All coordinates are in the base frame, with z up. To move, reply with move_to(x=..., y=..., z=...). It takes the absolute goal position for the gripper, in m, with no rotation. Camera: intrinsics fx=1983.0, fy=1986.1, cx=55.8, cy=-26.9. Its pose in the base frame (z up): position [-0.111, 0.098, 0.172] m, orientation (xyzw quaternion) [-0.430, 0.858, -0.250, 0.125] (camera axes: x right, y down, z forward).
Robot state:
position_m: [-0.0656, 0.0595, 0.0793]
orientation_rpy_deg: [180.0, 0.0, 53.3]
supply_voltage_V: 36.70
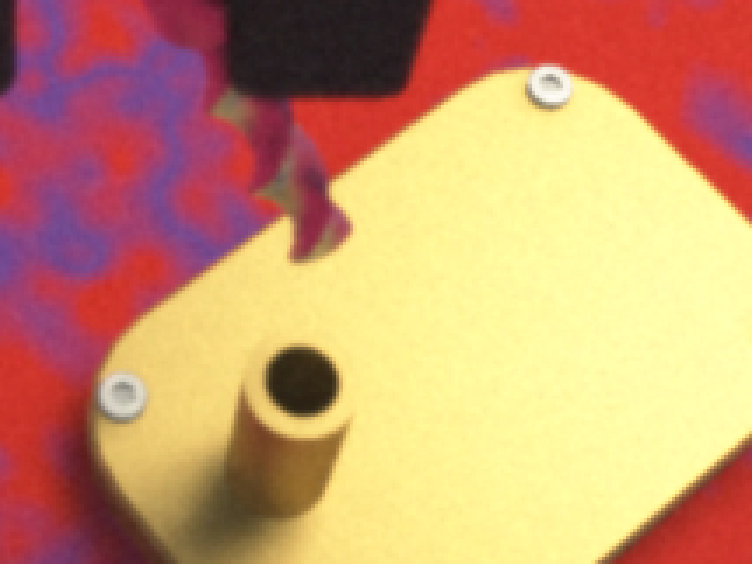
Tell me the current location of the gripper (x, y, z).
[-0.0656, 0.0595, 0.0793]
